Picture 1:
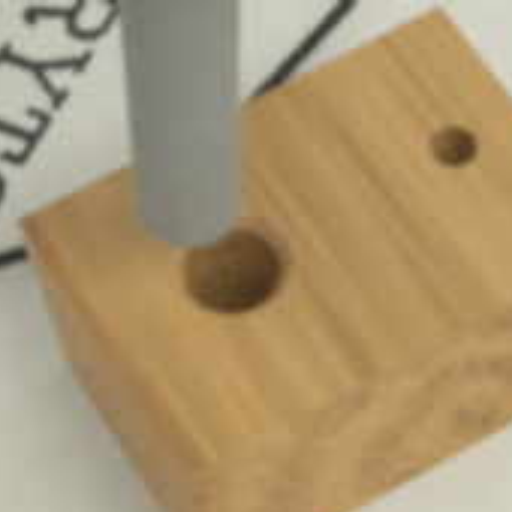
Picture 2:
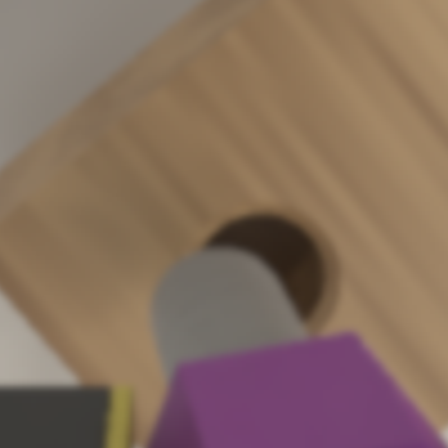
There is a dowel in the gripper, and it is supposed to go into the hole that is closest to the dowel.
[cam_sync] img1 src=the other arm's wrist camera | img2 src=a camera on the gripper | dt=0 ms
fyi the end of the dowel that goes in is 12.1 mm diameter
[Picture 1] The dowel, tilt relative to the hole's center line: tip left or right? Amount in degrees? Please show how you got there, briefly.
Tip at (187, 211)
30 mm back along its center line: (179, 16)
If it were straight, that would be at (151, 24)
The difference has a component of 28.8 px right
At about 10.07 px/mm, that's 28.8 / 10.07 = 2.9 mm
Its back end leans asin(2.9 / 30) = 6° that way, so its tip points left
Final answer: Left, 6 degrees

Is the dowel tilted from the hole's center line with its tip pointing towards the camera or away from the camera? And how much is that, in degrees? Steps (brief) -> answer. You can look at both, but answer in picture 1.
Tip at (187, 211)
30 mm back along its center line: (179, 16)
If it were straight, that would be at (151, 24)
The difference has a component of 4.3 px away from the camera
At about 8.07 px/mm, that's 4.3 / 8.07 = 0.5 mm
Its back end leans asin(0.5 / 30) = 1° that way, so its tip points towards the camera
Final answer: Towards, 1 degree

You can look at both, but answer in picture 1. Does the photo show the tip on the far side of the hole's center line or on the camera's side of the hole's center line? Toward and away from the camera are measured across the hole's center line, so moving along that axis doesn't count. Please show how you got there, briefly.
Picture 1: tip at (187, 211), hole at (230, 263)
Picture 2: tip at (216, 312), hole at (260, 281)
Let g be the gap along the axis, d the offset away from picture 1's camera, and s the offset to the right in picture 1
s ≈ -4.0 mm
In picture 1 it looks 6.5 mm out along the axis: 0.57 g + 0.82 d + 0.01 s = 6.5
In picture 2 it looks 2.3 mm out along the axis: 0.26 g - 0.94 d - 0.19 s = 2.3
Solving: g = 9.9 mm, d = 1.1 mm
Final answer: Far side

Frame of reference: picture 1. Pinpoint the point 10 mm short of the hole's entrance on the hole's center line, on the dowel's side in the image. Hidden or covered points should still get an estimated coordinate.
(222, 213)

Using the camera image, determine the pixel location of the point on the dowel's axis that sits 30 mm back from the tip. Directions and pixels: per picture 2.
(254, 404)

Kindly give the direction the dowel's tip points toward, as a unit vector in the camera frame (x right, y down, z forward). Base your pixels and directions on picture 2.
[-0.09, -0.33, 0.94]

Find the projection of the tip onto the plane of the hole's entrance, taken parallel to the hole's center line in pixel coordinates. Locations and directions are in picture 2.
(215, 282)

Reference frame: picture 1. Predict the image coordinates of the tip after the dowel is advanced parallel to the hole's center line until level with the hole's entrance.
(196, 261)
